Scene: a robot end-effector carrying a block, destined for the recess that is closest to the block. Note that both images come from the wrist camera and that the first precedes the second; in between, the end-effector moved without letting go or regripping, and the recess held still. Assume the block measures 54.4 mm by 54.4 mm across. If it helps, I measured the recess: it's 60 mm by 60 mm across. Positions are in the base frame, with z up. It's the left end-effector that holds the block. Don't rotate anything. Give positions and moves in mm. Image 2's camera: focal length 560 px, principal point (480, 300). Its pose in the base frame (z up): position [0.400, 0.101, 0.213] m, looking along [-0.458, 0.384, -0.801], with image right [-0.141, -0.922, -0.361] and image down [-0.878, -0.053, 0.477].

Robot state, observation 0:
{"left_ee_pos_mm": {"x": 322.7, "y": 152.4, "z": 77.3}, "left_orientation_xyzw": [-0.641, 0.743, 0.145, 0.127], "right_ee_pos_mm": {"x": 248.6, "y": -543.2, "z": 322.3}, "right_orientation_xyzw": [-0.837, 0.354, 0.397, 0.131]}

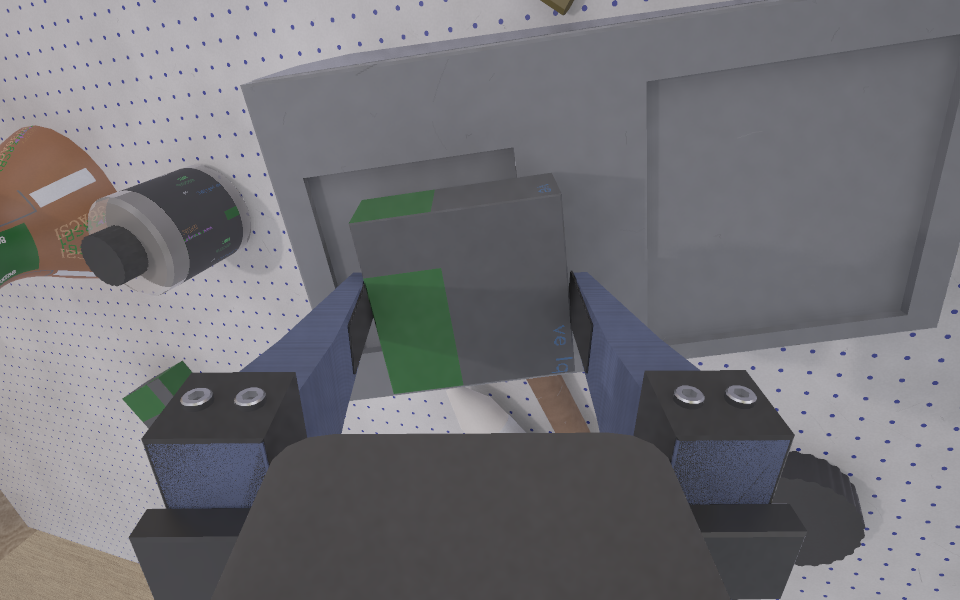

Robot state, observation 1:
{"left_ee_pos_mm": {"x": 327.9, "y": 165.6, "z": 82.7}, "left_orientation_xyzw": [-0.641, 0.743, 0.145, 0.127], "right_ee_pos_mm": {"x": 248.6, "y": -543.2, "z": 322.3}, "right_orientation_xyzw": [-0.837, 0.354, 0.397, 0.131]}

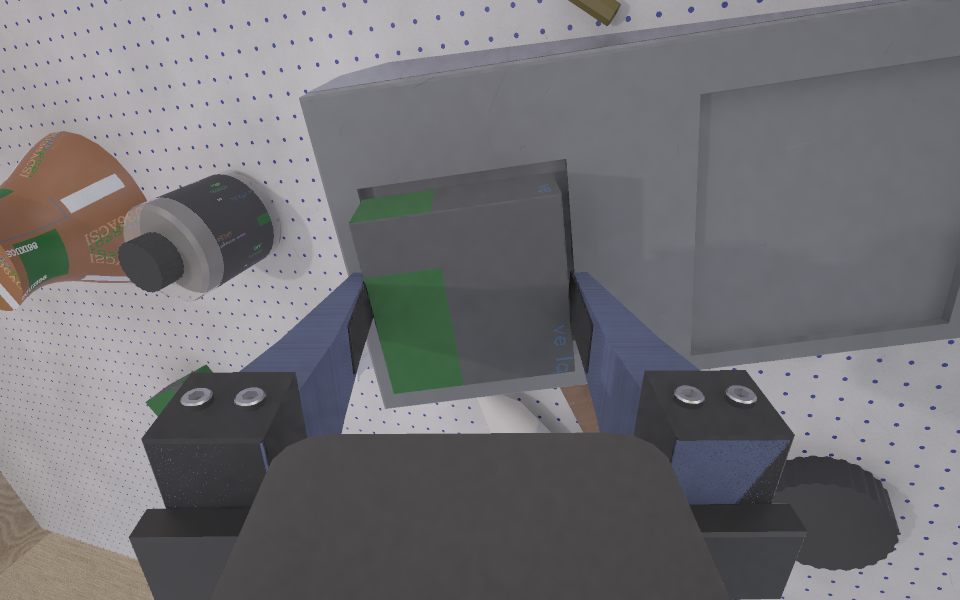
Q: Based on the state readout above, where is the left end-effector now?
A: {"x": 327.9, "y": 165.6, "z": 82.7}

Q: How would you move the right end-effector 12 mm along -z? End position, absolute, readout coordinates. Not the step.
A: {"x": 248.6, "y": -543.2, "z": 310.3}

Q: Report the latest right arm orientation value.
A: [-0.837, 0.354, 0.397, 0.131]
